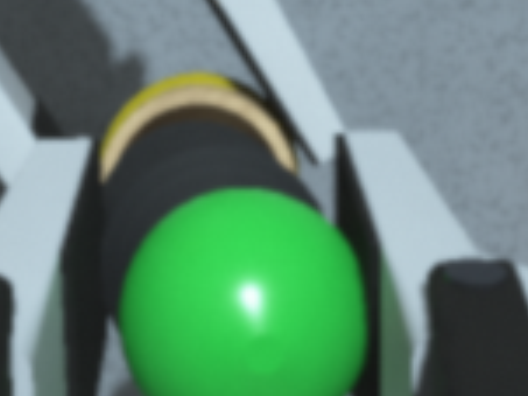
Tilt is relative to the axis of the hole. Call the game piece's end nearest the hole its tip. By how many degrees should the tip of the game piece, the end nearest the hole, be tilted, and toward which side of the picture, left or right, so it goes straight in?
7° to the right

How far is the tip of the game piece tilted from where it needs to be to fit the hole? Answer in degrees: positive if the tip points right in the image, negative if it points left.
-7°

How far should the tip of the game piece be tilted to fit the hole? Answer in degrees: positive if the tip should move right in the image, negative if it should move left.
+7°
